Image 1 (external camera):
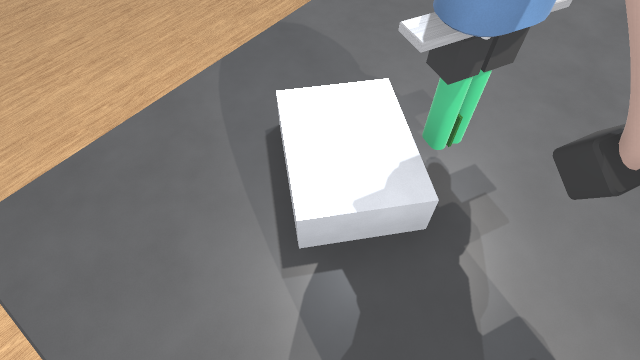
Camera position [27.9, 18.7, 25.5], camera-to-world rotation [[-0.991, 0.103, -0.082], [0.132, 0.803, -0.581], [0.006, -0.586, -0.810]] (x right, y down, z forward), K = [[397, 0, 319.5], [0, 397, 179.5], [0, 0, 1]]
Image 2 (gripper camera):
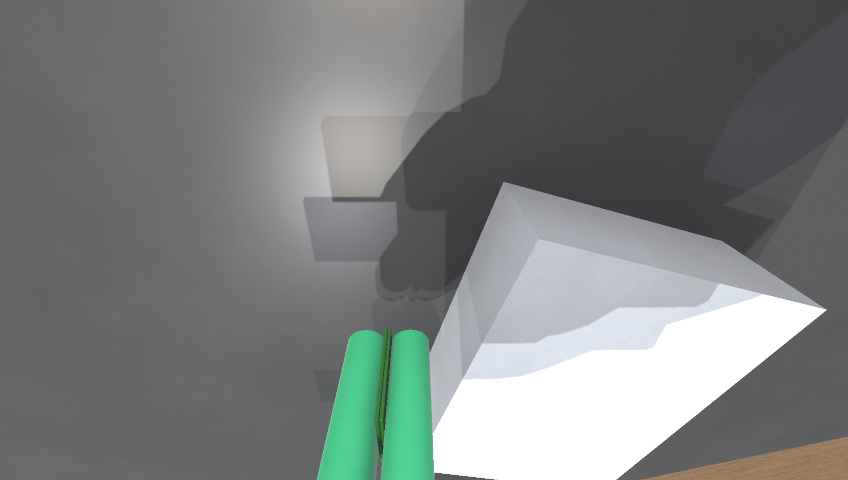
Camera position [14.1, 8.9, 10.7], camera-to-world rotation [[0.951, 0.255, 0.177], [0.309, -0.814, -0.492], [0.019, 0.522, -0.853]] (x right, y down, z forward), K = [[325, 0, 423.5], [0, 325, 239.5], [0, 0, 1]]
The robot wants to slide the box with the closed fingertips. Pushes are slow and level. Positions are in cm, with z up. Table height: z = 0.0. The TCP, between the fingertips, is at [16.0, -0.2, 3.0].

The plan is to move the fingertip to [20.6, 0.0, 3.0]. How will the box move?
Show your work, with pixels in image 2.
The push goes from [389, 349] to [511, 371].
In image 2, it goes mostly right.
The center of mass is at [560, 361]. Projected to the push's height, it's at [570, 384].
The push's line passes through the center of mass.
Pushing right, through the center of mass, slides it with almost no turn.
Answer: It slides along with almost no turn.
